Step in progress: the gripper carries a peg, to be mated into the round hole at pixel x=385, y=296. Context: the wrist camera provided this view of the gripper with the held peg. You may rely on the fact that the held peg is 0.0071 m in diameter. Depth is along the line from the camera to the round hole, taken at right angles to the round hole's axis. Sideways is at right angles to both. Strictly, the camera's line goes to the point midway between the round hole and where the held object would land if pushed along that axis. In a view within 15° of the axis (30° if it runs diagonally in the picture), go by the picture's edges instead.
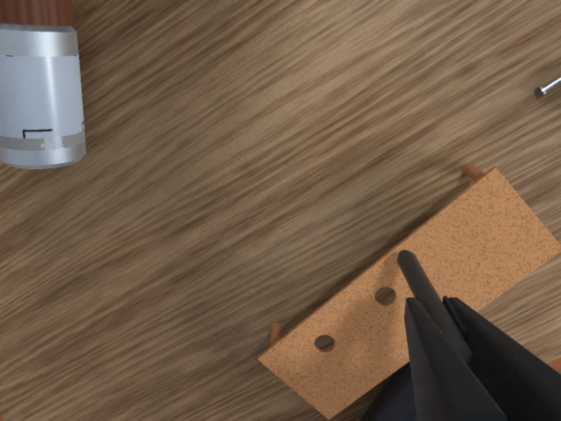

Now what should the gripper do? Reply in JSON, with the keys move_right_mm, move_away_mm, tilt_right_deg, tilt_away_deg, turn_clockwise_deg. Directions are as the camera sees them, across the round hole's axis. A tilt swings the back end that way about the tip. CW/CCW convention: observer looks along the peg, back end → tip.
{"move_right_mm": -13.3, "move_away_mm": 19.0, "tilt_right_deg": 0, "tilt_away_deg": 1, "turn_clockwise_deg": 0}
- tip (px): (404, 254)
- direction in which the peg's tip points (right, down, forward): [0.00, -0.35, 0.94]
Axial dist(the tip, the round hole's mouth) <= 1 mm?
no
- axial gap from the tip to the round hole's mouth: 8 mm
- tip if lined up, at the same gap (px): (389, 306)
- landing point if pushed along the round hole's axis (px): (399, 246)
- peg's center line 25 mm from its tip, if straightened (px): (421, 288)
